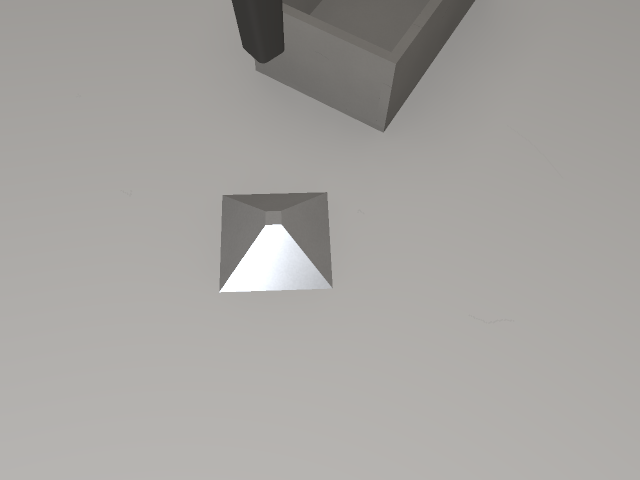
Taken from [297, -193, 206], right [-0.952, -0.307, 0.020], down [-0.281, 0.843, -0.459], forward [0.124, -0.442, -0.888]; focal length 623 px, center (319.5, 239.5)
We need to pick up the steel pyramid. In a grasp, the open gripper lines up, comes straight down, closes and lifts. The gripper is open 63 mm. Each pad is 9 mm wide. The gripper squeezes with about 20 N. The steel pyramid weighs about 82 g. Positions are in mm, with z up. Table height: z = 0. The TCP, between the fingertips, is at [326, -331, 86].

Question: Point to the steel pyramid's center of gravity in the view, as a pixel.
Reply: [275, 234]

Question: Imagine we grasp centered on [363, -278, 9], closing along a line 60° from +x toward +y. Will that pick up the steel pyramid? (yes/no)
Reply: no
